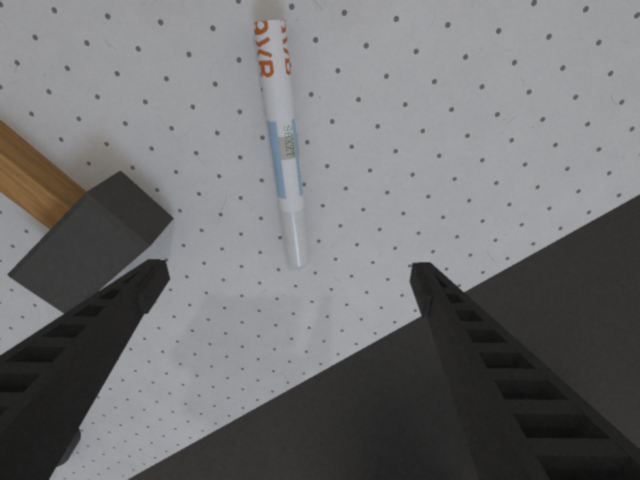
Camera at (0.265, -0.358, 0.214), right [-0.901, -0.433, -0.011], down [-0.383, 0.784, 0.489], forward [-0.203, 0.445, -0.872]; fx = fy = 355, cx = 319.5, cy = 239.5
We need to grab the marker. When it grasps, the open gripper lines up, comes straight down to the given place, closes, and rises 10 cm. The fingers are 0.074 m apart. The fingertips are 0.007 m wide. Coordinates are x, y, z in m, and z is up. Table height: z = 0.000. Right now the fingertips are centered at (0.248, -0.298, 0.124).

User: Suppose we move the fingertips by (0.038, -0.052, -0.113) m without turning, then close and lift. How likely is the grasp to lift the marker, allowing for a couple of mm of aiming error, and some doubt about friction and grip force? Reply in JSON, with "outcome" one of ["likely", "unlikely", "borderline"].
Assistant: {"outcome": "borderline"}

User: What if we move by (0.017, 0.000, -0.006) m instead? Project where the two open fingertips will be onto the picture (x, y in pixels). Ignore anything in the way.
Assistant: (122, 238) and (360, 241)

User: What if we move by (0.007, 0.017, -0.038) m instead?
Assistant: (177, 242) and (354, 244)
